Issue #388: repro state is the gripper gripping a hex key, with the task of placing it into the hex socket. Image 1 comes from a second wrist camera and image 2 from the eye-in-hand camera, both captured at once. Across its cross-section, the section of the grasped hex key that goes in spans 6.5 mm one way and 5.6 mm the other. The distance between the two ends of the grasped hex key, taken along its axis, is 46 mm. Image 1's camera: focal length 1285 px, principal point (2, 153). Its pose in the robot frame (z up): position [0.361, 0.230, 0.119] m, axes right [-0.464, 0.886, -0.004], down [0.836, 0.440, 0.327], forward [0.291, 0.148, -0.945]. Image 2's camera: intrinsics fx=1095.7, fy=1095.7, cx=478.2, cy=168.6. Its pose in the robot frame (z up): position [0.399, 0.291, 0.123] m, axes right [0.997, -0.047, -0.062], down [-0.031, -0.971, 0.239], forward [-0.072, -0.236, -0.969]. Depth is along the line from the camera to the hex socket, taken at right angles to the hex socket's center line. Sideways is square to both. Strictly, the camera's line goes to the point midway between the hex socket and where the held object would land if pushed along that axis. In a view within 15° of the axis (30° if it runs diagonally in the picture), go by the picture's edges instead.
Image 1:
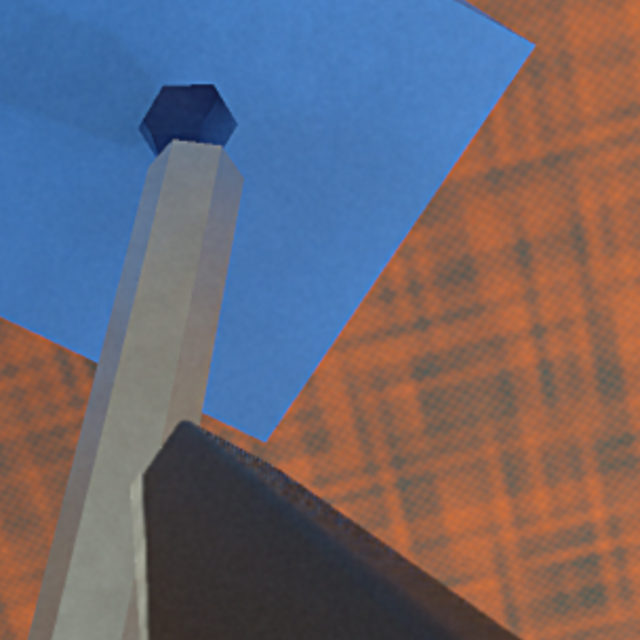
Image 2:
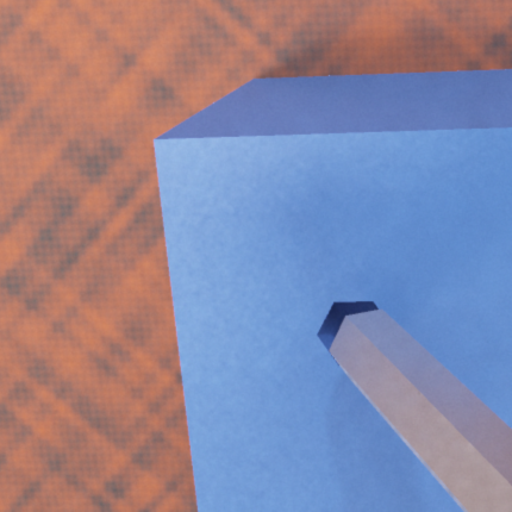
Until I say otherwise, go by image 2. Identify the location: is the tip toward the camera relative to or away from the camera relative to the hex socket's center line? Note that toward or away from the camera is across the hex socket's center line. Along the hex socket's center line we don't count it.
Toward
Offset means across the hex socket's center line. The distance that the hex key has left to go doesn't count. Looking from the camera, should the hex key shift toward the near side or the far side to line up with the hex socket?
Far side
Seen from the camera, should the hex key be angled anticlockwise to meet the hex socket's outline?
Yes
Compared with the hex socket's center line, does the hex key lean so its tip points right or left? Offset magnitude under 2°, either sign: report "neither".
Left
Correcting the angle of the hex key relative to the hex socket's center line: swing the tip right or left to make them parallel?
Right
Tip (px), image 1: (196, 168)
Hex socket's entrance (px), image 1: (187, 126)
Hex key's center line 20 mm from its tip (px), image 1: (144, 409)
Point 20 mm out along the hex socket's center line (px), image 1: (235, 236)
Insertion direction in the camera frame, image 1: [0.00, -0.33, 0.95]
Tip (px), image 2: (363, 341)
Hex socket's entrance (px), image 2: (355, 334)
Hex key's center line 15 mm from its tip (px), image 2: (434, 415)
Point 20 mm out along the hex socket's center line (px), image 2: (308, 442)
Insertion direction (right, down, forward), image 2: [0.06, -0.24, 0.97]
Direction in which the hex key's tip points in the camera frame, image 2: [-0.44, -0.22, 0.87]
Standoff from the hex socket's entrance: 4 mm
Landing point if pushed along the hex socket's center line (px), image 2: (371, 323)
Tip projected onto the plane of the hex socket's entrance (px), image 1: (188, 149)
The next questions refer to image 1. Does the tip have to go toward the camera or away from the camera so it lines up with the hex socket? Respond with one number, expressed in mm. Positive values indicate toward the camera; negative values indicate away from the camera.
2
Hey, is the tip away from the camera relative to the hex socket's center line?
Yes
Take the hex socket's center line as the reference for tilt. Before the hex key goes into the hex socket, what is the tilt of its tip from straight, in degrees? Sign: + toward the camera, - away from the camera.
+18°
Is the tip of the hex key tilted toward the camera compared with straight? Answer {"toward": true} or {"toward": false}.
{"toward": true}
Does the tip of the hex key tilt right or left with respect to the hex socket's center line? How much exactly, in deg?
24° right
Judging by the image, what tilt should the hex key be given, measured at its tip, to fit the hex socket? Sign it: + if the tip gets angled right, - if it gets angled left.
-24°
